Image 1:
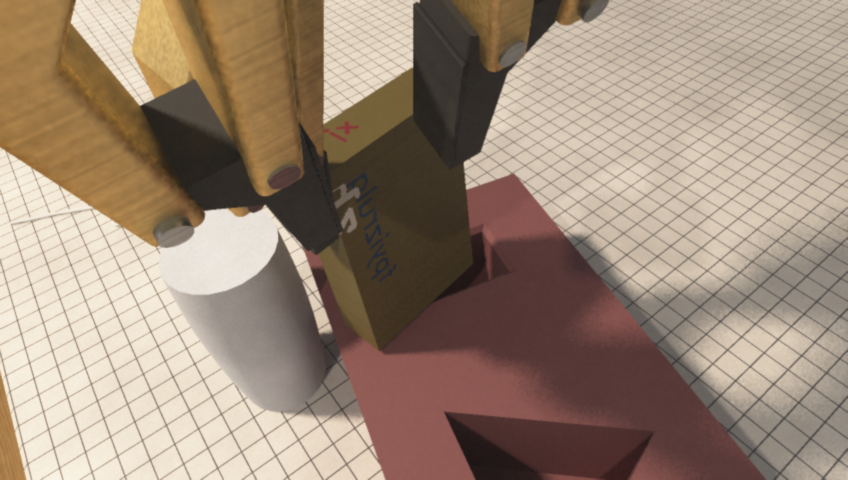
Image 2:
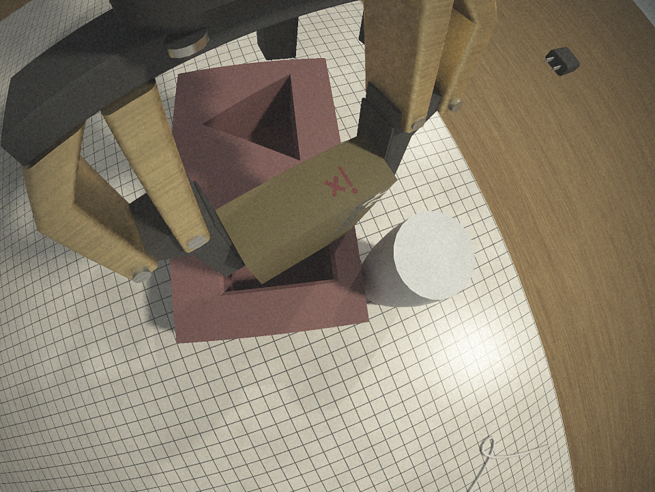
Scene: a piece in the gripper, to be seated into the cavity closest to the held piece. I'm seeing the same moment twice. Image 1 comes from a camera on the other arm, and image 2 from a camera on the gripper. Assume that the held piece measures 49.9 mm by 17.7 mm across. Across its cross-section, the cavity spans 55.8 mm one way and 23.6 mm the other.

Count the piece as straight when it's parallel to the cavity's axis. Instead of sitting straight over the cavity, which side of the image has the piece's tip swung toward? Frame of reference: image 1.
Right
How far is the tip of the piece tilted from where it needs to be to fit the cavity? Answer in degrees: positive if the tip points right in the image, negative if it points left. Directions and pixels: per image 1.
+2.7°
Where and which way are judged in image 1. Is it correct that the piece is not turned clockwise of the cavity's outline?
Yes
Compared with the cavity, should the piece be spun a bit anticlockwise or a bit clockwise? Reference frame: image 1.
clockwise
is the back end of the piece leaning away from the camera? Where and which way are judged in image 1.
yes
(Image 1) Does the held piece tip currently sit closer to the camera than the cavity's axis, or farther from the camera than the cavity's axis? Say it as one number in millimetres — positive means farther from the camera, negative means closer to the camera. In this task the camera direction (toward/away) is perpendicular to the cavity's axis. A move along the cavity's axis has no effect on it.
-10.7
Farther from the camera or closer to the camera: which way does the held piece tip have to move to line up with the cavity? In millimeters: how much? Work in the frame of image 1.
farther, 10.7 mm
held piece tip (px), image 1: [411, 293]
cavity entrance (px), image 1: [430, 271]
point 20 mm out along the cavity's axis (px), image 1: [427, 236]
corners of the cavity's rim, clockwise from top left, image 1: [353, 274], [482, 228], [509, 268], [372, 320]
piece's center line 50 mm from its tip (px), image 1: [388, 192]
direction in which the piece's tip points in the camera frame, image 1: [0.12, 0.69, 0.72]
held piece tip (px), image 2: [295, 243]
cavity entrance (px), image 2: [275, 261]
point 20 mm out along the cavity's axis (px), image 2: [273, 254]
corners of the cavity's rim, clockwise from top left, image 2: [219, 245], [327, 233], [334, 278], [223, 291]
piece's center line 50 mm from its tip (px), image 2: [302, 217]
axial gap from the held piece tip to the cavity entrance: 2.0 mm
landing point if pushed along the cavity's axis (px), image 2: [295, 244]
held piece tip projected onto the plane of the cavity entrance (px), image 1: [411, 296]
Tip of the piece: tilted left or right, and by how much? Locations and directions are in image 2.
Left by 2.3°
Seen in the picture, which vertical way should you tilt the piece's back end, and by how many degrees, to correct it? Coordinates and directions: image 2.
Up, 2.3°
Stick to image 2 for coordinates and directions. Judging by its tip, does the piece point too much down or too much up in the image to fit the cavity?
up
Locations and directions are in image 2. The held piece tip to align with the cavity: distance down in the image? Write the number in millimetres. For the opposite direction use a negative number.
9.3
